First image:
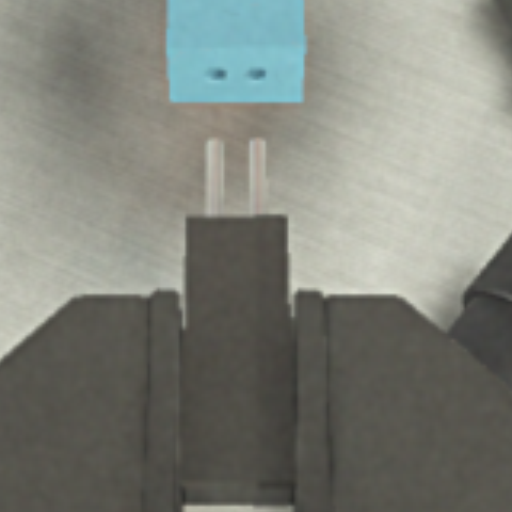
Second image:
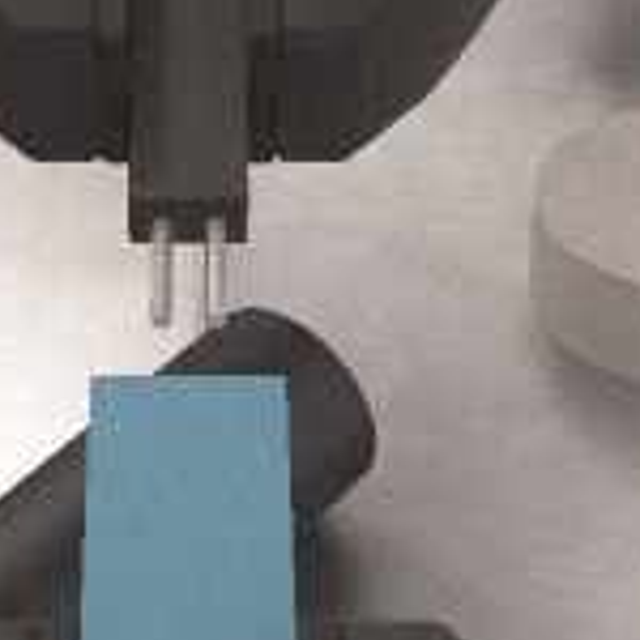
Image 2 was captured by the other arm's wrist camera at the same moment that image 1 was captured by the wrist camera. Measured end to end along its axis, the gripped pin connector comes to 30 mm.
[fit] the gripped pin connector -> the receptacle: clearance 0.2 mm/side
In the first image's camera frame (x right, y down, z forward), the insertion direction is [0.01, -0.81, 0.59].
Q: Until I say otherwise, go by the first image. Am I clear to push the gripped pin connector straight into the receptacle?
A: Yes. It's lined up and straight, so slide it straight in.
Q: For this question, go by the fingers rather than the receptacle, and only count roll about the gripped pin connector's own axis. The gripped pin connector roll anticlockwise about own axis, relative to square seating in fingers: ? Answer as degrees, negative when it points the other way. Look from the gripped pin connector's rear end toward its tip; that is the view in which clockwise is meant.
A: 0
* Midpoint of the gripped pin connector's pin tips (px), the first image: [236, 142]
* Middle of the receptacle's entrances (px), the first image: [235, 75]
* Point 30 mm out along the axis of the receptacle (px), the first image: [237, 407]
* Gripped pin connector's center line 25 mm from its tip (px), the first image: [237, 432]
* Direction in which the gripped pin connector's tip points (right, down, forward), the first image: [0.01, -0.81, 0.59]
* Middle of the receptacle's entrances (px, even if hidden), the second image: [188, 412]
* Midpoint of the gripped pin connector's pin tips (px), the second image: [188, 322]
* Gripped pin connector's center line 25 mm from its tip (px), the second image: [188, 43]
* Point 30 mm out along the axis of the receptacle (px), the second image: [188, 62]
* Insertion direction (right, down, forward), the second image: [0.00, 0.80, -0.60]
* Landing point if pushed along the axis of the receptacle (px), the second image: [188, 412]
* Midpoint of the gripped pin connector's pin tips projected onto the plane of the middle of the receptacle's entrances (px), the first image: [235, 75]
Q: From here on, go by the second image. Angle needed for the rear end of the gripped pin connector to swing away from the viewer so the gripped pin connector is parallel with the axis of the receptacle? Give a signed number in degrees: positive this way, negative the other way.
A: 0
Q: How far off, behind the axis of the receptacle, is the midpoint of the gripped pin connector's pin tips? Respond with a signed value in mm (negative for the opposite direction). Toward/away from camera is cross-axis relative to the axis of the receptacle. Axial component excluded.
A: 0.0
